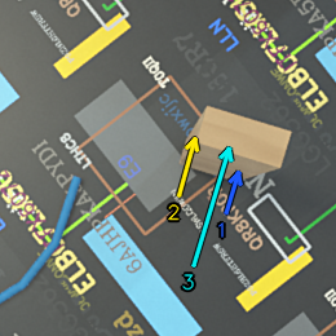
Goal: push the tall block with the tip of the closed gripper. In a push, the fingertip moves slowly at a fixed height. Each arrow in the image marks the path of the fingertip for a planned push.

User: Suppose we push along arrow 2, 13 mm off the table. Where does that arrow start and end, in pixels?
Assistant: From [179, 195] to [194, 139]

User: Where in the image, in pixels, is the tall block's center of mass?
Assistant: [224, 150]

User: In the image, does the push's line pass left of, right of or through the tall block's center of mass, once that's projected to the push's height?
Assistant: Left of it

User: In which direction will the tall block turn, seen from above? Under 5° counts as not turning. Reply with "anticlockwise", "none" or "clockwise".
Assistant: clockwise
